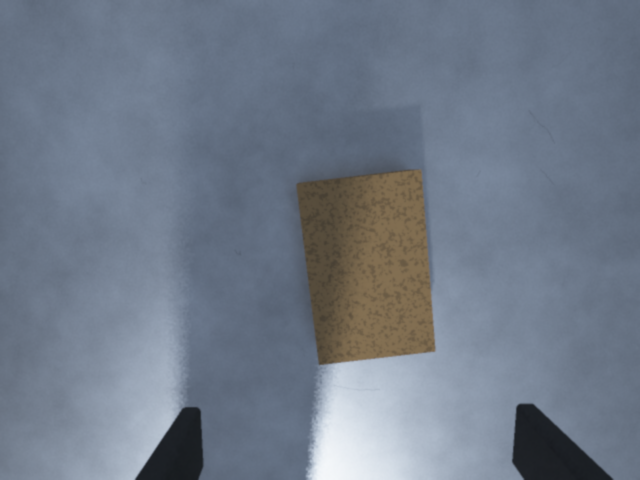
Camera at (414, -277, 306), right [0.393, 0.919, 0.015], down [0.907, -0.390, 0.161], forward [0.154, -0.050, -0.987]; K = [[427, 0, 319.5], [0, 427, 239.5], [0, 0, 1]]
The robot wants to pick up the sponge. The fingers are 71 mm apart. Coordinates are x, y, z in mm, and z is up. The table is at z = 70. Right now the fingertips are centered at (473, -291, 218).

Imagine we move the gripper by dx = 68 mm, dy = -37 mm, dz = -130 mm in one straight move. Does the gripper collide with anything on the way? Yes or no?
No

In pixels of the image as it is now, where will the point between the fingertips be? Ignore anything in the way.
(318, 418)
